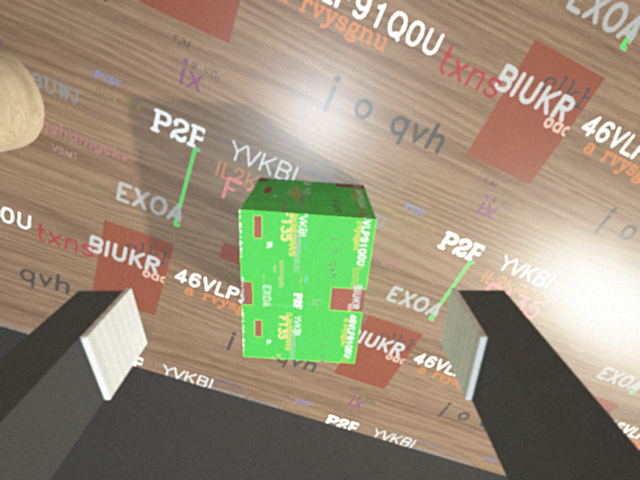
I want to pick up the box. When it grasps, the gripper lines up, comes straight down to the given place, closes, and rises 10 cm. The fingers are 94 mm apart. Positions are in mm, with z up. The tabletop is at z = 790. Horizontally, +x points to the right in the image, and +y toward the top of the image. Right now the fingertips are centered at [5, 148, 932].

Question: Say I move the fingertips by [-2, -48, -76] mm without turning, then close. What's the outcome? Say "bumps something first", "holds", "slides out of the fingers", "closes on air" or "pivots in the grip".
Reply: closes on air
